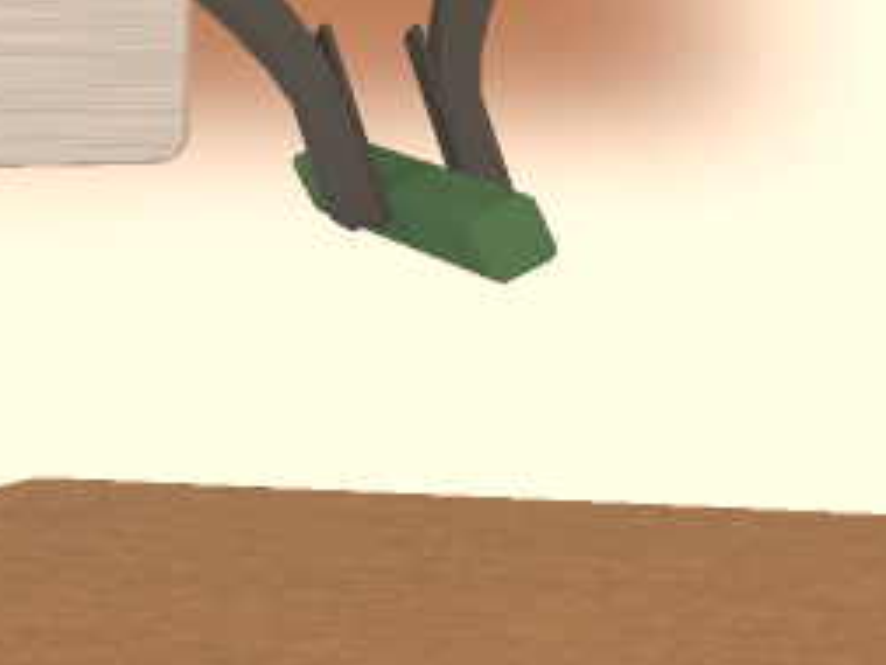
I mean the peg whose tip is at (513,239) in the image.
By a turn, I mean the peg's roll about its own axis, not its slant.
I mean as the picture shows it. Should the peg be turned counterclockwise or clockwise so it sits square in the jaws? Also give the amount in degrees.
22° clockwise
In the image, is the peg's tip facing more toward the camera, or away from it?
toward
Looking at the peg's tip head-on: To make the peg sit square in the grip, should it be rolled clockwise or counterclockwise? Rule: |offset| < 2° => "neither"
clockwise
